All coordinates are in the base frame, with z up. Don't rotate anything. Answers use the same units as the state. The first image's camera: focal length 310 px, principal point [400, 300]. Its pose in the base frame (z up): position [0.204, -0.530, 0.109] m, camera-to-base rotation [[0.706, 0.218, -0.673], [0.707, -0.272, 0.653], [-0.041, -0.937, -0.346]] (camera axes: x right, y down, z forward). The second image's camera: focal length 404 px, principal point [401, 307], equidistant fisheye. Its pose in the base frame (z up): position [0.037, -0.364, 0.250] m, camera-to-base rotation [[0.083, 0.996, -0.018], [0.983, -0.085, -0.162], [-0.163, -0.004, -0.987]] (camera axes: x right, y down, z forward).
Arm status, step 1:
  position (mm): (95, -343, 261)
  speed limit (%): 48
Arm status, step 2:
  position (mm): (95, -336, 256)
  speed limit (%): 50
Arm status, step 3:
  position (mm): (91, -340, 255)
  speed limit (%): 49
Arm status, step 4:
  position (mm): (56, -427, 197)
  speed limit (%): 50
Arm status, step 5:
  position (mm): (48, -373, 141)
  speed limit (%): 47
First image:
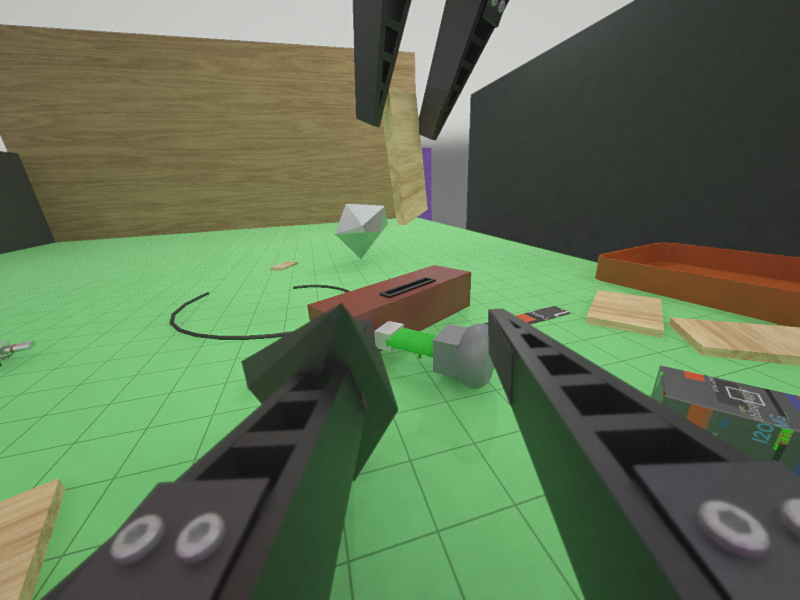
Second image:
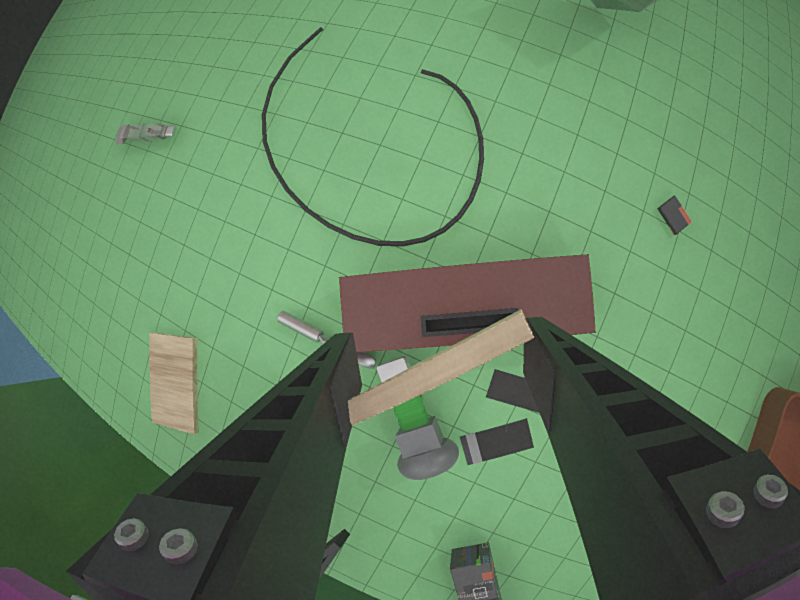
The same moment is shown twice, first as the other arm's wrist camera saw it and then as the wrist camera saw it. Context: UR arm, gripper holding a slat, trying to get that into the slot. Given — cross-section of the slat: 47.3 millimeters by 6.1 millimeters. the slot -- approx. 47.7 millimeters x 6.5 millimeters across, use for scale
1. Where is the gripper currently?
(48, -373, 141)
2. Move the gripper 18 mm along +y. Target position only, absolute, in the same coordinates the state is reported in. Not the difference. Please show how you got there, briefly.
Now at (48, -373, 141)
Move by (0, 18, 0)
x: 48 + 0 = 48
y: -373 + 18 = -355
z: 141 + 0 = 141
Answer: (48, -355, 141)
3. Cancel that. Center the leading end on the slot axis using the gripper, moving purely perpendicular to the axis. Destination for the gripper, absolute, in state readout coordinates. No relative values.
(41, -373, 141)
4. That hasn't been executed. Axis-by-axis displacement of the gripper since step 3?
(-43, -33, -114)
